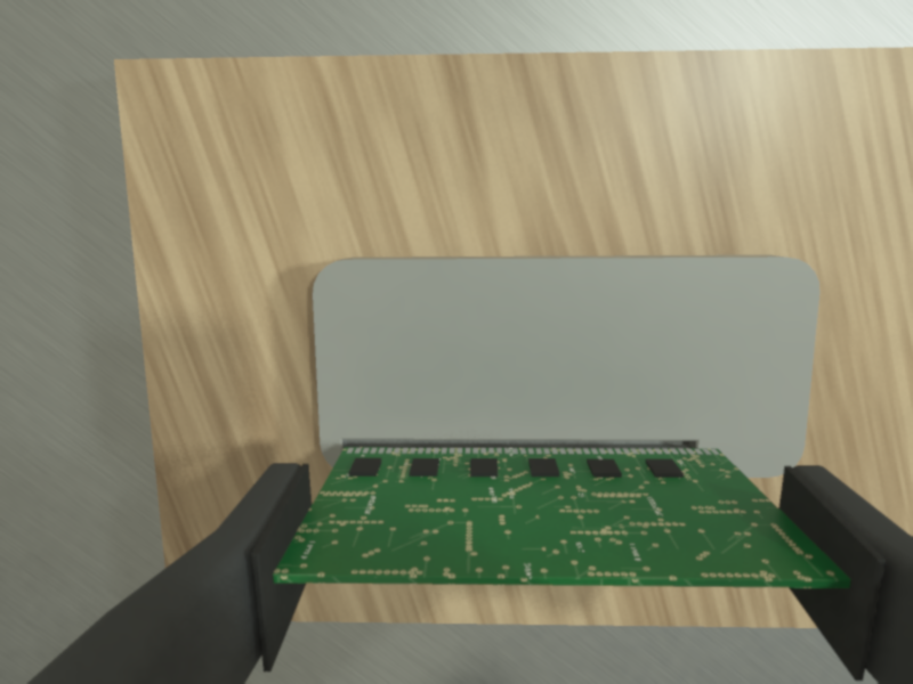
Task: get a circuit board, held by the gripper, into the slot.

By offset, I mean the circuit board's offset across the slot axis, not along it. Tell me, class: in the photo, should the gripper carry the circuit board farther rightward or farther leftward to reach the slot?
It should carry it farther leftward.
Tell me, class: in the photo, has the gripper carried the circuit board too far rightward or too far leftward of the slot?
It has carried it too far rightward.
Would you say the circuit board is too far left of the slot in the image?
No
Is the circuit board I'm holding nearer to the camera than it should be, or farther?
It's nearer than it should be.
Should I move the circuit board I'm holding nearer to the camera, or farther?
I should move it farther.
